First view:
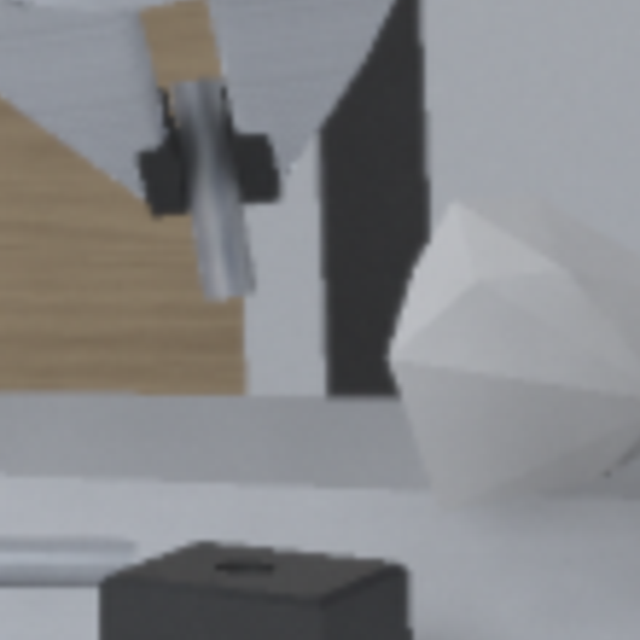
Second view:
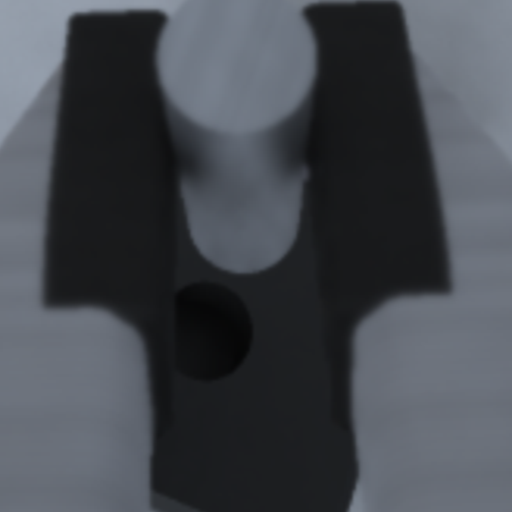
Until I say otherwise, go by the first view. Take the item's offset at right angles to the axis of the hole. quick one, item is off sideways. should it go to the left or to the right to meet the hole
to the right
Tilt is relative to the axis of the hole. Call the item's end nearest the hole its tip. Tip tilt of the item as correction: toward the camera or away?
As correction, the tip should be tilted 3° away from the camera.
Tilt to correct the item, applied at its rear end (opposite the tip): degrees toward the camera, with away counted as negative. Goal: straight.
3°
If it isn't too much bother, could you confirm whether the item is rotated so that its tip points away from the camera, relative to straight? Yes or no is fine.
No
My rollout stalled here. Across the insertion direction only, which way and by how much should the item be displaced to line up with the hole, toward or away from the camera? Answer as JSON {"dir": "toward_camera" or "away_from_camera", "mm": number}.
{"dir": "toward_camera", "mm": 3.1}
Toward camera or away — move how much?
3.1 mm toward the camera.
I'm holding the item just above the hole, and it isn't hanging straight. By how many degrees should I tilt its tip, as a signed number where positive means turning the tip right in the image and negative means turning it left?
-8°
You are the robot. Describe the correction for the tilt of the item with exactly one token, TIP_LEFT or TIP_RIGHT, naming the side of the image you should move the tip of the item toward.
TIP_LEFT
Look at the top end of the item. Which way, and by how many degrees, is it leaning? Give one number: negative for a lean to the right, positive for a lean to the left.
+8°
